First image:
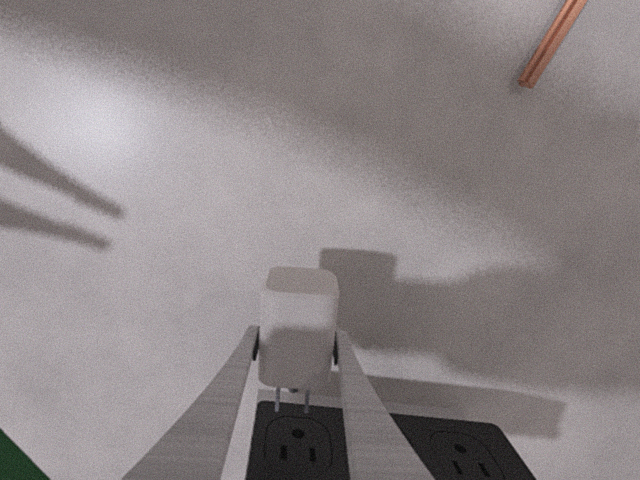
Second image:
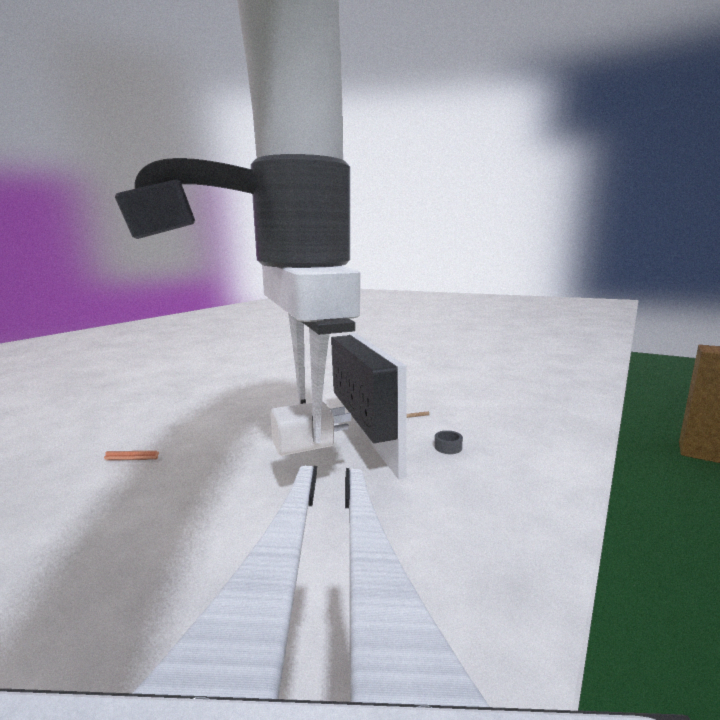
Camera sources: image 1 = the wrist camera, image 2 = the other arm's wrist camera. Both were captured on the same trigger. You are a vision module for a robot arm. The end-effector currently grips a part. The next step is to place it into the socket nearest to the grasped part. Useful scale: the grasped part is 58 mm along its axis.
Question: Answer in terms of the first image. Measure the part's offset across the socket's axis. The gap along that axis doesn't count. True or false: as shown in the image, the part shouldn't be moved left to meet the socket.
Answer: True
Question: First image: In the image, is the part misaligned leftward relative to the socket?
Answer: Yes
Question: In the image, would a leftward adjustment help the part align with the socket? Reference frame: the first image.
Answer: No
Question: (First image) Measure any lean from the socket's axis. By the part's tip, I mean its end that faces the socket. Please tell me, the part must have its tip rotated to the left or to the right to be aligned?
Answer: To the left.
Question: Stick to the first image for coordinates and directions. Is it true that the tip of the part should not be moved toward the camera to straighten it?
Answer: No
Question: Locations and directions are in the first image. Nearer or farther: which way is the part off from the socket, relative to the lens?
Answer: Farther
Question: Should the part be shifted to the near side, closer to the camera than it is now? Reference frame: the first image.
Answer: Yes
